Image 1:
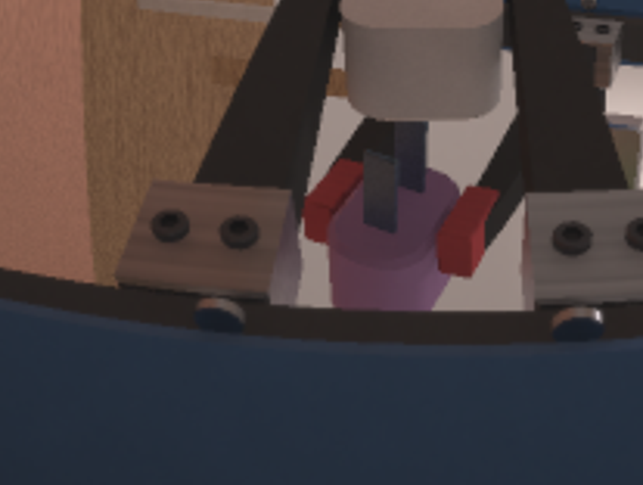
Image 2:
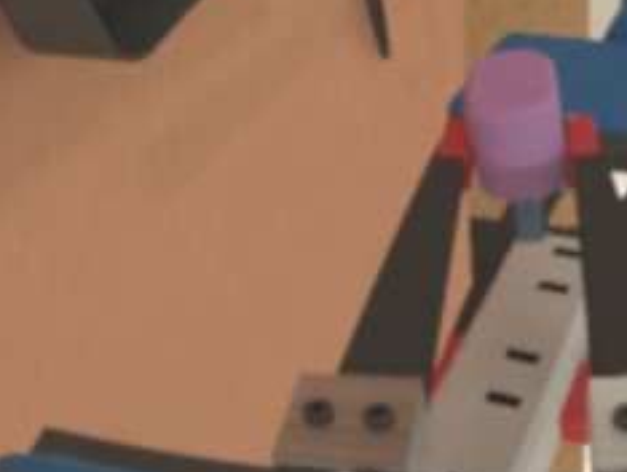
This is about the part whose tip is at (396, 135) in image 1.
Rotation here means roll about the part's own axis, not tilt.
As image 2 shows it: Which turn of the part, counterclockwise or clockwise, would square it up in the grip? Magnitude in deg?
clockwise, 4°
